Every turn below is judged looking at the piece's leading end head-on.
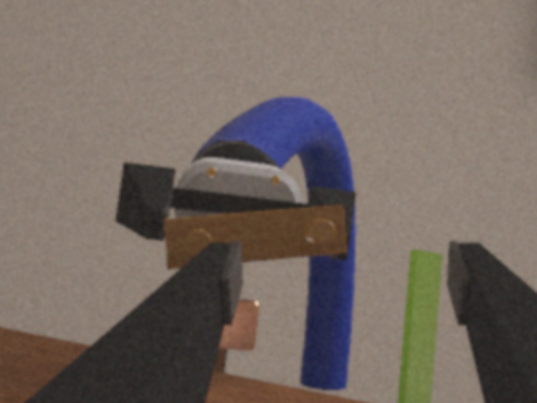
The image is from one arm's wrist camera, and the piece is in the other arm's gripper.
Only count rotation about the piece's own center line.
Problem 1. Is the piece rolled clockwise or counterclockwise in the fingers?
Counterclockwise
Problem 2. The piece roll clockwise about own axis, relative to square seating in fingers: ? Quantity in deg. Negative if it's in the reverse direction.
-11
